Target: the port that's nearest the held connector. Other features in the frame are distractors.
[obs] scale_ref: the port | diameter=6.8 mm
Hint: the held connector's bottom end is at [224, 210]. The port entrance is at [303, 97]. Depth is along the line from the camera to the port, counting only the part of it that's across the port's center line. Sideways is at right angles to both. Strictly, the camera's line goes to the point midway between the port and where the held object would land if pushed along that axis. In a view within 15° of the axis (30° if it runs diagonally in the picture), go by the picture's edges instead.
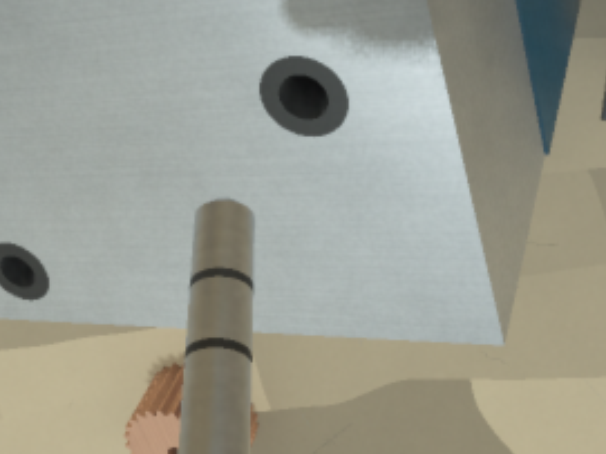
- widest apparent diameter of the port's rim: 52 px
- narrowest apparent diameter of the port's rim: 42 px
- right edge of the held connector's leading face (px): [244, 214]
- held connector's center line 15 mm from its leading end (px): [219, 340]
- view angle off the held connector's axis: 55°
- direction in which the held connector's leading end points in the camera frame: [0.05, -0.72, 0.70]
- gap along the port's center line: 28 mm
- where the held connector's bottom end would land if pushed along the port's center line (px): [306, 77]
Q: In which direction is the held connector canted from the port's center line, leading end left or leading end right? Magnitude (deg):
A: 23° left
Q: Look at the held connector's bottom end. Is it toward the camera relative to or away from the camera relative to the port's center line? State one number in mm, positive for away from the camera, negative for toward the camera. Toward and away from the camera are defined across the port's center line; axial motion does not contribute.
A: -3
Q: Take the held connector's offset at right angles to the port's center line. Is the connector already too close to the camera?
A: Yes
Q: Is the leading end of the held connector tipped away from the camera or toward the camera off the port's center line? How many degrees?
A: 8° toward
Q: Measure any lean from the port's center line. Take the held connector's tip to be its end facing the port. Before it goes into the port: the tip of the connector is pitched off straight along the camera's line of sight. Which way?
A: Toward the lens
